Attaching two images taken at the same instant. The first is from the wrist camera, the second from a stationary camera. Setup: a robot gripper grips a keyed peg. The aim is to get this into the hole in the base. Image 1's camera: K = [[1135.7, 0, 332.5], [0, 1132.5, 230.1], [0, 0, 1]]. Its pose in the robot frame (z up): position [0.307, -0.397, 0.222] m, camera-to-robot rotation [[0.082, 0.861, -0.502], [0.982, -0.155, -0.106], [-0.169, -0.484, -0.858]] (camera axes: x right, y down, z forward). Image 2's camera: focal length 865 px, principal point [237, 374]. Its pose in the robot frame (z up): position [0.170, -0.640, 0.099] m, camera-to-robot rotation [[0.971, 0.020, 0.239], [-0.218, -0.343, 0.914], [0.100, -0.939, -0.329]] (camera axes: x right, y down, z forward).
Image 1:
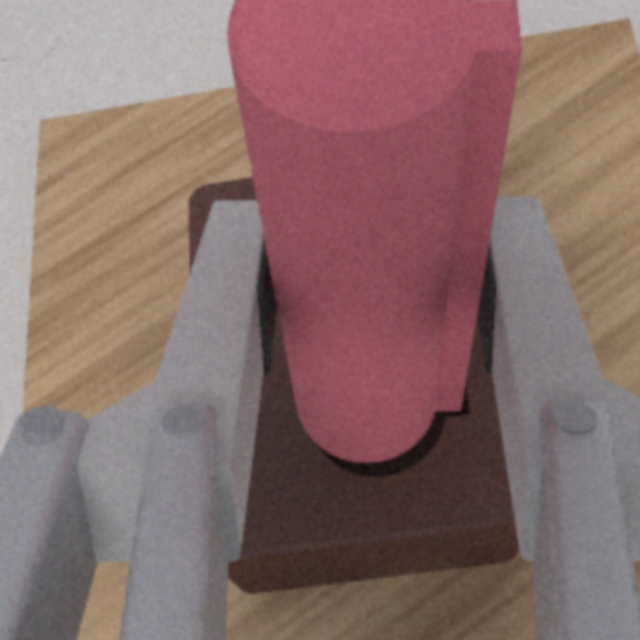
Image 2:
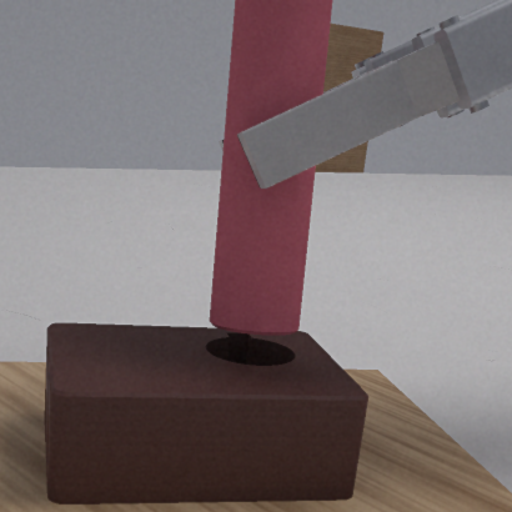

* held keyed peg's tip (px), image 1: [366, 396]
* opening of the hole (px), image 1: [377, 409]
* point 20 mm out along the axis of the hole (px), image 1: [361, 367]
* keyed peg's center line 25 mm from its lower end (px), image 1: [364, 339]
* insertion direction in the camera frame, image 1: [0.17, 0.48, 0.86]
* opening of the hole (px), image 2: [250, 350]
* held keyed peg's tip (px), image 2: [253, 327]
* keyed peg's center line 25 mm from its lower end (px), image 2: [262, 237]
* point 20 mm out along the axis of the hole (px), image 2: [258, 281]
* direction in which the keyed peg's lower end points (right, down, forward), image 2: [-0.09, 0.98, 0.20]
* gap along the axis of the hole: 7 mm
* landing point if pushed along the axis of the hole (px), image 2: [251, 351]
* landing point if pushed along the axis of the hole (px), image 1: [371, 409]
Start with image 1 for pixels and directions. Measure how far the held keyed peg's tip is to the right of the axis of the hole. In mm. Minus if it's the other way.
-1
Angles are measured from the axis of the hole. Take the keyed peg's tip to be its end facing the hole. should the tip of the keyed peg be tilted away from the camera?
no
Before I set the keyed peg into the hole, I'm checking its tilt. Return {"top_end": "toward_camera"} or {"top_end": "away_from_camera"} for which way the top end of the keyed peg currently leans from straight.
{"top_end": "toward_camera"}
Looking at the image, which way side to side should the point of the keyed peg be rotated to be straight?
Right
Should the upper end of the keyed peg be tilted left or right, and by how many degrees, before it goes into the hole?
Left, 7 degrees
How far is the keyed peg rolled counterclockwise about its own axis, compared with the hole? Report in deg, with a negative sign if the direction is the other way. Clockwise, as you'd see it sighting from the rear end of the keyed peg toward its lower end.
-5
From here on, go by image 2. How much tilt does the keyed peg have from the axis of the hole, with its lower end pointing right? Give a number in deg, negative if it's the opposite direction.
1
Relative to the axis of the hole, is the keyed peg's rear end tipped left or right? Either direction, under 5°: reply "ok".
ok
